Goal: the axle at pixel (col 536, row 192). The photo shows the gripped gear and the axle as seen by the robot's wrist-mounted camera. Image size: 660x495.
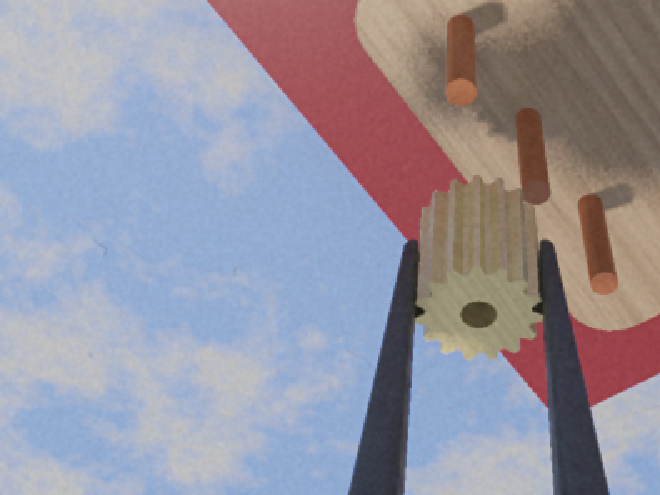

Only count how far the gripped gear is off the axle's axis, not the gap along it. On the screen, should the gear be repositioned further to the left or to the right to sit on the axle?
It should be repositioned further to the right.

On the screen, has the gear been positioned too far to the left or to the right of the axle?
It has been positioned too far to the left.

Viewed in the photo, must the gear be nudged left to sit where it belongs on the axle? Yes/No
No

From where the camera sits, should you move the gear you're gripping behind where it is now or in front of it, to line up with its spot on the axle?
Behind

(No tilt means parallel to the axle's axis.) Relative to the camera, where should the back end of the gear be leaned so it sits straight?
Toward the camera
